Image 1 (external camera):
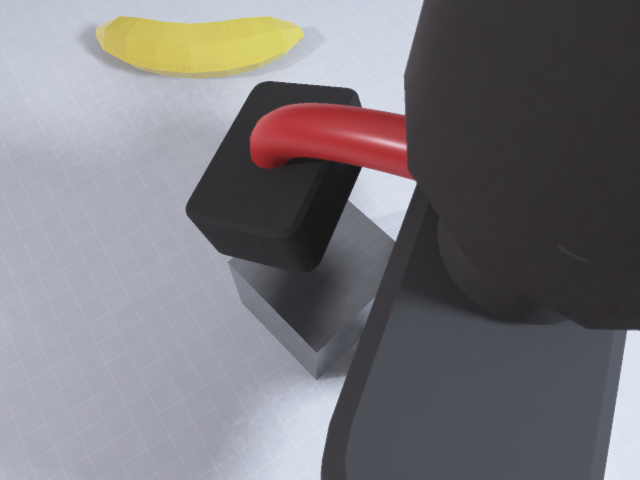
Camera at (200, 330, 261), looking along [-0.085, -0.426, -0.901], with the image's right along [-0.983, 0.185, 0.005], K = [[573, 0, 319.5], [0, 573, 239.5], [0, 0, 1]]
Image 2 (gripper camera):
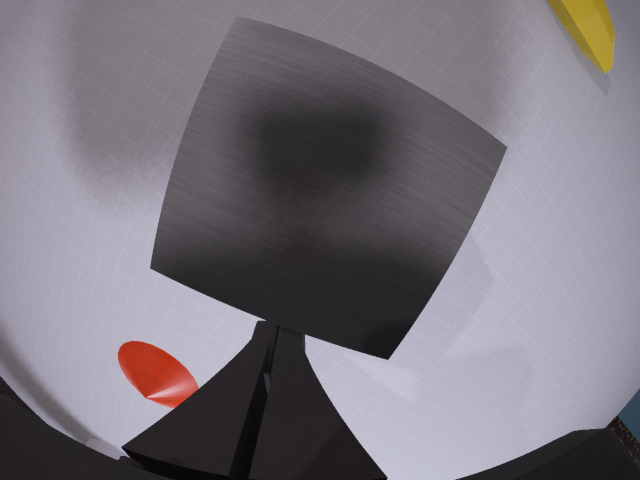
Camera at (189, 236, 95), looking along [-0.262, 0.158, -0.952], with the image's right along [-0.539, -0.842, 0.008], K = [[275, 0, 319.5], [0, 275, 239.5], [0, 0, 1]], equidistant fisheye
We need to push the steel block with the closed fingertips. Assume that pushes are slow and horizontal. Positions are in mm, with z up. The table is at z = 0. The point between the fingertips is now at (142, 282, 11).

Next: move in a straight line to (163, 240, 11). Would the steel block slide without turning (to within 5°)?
No.

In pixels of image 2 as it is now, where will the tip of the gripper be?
(350, 232)
